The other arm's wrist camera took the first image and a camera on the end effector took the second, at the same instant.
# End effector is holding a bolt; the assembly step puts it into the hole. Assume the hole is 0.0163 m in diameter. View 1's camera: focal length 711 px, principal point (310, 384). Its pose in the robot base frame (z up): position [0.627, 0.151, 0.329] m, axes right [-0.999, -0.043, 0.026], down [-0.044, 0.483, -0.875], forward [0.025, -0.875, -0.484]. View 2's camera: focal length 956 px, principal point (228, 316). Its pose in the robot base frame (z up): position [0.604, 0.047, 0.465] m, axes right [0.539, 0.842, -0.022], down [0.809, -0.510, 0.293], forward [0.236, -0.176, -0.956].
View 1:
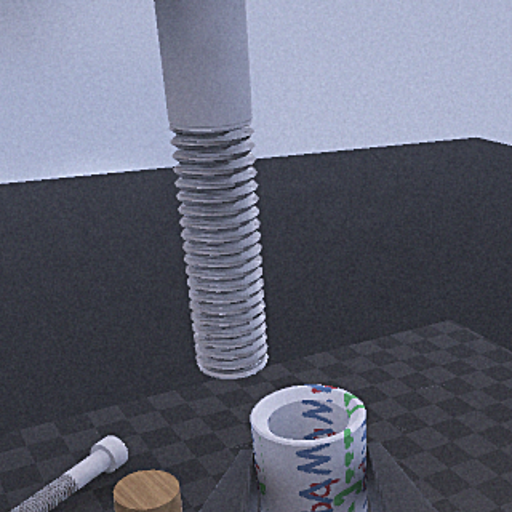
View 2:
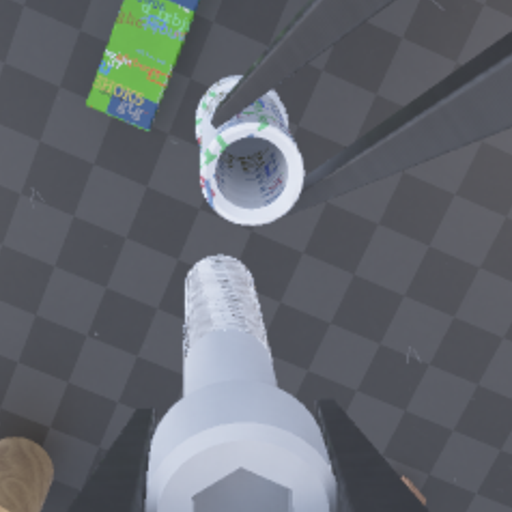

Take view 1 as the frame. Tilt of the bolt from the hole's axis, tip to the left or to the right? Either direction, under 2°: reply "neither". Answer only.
neither

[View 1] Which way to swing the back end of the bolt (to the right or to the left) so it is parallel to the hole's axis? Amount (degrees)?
left, 1°

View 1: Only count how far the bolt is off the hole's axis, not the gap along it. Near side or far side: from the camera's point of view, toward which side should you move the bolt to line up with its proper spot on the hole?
Near side

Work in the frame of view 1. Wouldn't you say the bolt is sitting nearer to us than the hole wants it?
No

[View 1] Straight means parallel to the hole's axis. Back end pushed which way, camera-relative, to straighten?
Away from the camera.

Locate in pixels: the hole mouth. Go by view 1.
(307, 411)

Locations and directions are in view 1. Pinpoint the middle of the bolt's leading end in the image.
(232, 362)

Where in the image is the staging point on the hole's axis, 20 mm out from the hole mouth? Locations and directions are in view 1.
(301, 318)

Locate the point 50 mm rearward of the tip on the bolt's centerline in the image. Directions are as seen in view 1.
(211, 128)

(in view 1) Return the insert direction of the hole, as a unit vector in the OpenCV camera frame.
[0.05, 0.87, 0.48]

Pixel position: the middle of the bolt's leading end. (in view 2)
(219, 287)

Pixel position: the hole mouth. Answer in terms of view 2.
(252, 175)

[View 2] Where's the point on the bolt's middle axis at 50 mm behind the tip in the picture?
(227, 367)

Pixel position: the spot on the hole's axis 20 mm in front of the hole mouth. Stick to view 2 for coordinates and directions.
(256, 197)

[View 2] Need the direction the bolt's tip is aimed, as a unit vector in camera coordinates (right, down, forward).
[-0.04, -0.31, 0.95]

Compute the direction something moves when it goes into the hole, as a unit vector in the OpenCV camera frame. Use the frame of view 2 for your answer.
[-0.02, -0.35, 0.93]

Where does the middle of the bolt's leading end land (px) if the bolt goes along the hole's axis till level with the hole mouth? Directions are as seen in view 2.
(219, 285)

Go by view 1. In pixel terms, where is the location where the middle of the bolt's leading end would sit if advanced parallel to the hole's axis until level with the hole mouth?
(233, 367)
